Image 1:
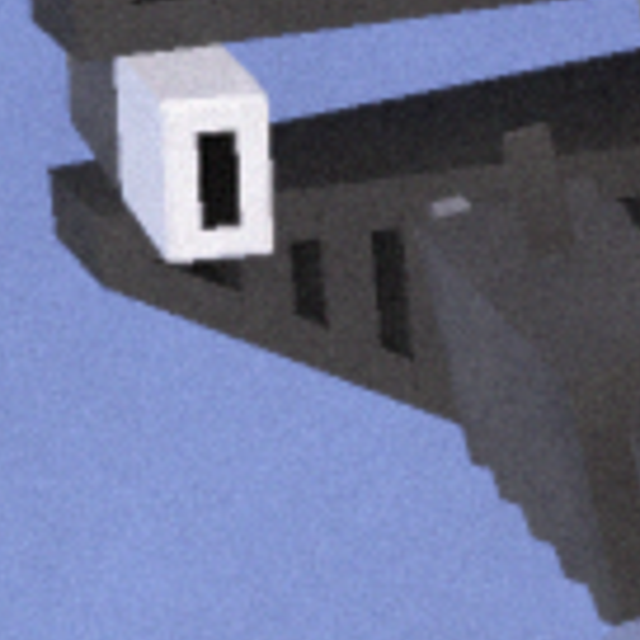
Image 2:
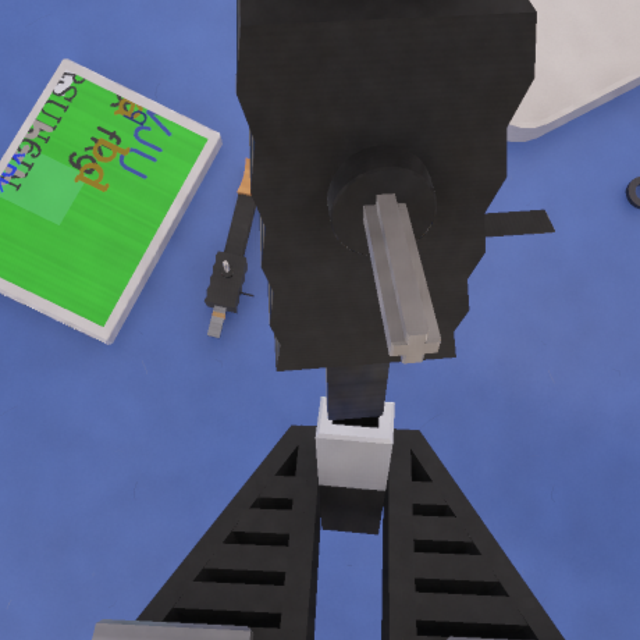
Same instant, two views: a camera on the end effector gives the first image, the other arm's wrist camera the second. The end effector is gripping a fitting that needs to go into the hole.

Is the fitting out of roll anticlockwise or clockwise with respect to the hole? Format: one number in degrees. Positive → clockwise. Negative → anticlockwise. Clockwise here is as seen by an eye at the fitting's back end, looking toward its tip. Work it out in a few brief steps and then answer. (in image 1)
Across its tip, its midline runs from (438,247) to (469,239)
Matched to the hole, that would run from (438,244) to (470,242)
So it's rolled about 11° anticlockwise
So: -11

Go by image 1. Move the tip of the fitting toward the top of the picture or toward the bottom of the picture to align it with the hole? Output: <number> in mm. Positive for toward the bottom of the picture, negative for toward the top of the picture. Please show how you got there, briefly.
Tip at (454,243), hole at (218,180)
Gap along the axis ≈ 15.0 mm
Pushed straight in, it lands at (373,162)
Its miss has a component of 15.3 px toward the top of the picture
Scale that way ≈ 17.81 px/mm
Offset = 15.3 / 17.81 = 0.9 mm
So: 0.9

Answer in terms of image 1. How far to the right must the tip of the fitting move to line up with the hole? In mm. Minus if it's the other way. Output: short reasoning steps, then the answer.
Tip at (454,243), hole at (218,180)
Gap along the axis ≈ 15.0 mm
Pushed straight in, it lands at (373,162)
Its miss has a component of 153.8 px to the right
Scale that way ≈ 18.21 px/mm
Offset = 153.8 / 18.21 = 8.4 mm
So: -8.4

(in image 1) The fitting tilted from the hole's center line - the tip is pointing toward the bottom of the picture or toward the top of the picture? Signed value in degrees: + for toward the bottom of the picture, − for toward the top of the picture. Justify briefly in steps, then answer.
Tip at (454,243)
20 mm back along its center line: (582,374)
If it were straight, that would be at (585,376)
The difference has a component of 2.1 px toward the top of the picture
At about 21.6 px/mm, that's 2.1 / 21.6 = 0.1 mm
Its back end leans asin(0.1 / 20) = 0° that way
So: 0

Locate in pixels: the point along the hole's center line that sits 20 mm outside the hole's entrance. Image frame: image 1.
(311,293)

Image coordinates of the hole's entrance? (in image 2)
(355,417)

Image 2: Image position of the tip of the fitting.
(354,410)

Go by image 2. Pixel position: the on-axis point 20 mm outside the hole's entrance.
(361,301)

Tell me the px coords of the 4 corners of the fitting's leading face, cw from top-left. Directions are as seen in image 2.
(326,405), (380,401), (383,416), (328,420)

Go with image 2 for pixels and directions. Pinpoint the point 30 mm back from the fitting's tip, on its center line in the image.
(372,56)

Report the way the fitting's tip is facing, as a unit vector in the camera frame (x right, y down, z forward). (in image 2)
[0.00, 0.57, 0.82]

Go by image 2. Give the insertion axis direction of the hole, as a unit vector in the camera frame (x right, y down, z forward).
[0.01, 0.56, 0.83]

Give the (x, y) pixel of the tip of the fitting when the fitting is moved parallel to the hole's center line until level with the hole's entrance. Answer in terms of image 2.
(351,483)
